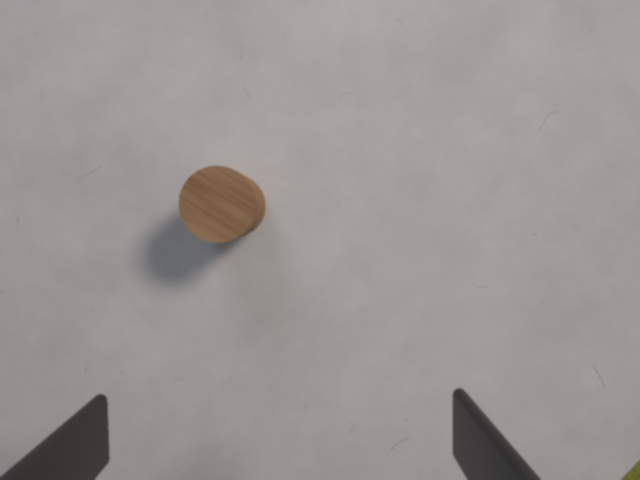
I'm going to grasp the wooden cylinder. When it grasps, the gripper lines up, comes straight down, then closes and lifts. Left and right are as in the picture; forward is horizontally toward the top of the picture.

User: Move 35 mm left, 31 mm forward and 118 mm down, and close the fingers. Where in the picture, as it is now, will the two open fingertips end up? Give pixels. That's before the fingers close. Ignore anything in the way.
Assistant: (136, 276) and (326, 273)

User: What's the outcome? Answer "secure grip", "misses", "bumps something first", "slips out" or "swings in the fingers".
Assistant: misses
